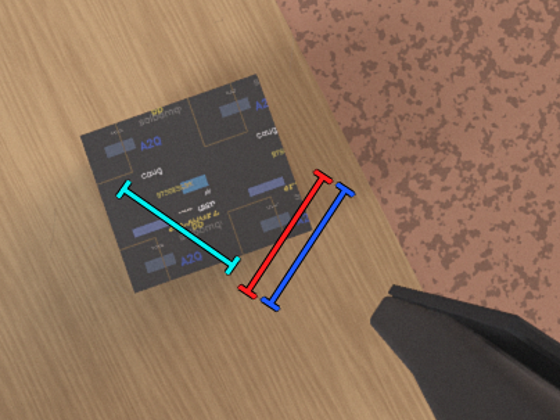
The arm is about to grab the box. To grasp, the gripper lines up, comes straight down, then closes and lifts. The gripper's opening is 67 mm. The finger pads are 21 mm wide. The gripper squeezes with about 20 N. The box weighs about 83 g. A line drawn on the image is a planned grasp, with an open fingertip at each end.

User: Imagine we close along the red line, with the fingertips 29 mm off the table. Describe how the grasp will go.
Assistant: It slips out as the fingers close.
